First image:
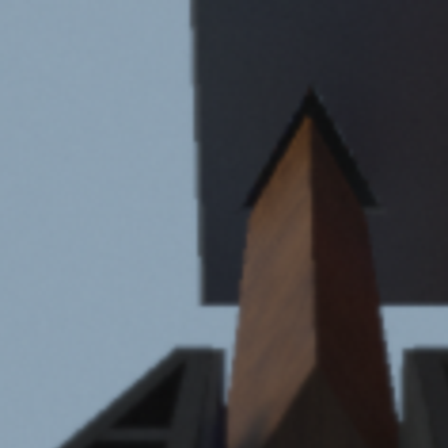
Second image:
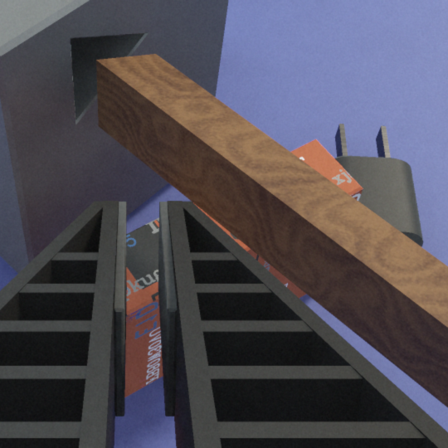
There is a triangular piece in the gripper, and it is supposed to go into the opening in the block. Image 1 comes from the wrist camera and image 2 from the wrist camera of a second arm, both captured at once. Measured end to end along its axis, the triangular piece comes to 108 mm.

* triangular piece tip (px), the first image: (308, 182)
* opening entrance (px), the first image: (312, 170)
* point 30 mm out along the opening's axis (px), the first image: (313, 219)
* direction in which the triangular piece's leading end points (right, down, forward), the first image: [0.00, -0.41, 0.91]
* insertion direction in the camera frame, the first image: [0.00, -0.41, 0.91]
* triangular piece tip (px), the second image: (117, 80)
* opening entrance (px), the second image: (99, 66)
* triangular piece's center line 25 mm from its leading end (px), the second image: (201, 145)
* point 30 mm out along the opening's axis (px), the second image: (198, 142)
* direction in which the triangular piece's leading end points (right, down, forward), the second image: [-0.70, -0.60, 0.39]
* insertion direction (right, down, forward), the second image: [-0.70, -0.60, 0.39]
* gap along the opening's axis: 6.4 mm
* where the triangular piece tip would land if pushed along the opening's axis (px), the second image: (97, 65)
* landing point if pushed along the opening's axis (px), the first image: (307, 173)

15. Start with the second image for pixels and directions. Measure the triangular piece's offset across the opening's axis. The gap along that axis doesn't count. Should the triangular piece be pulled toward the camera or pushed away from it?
pushed

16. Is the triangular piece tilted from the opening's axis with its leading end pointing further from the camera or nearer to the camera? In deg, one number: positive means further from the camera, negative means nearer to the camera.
0.0
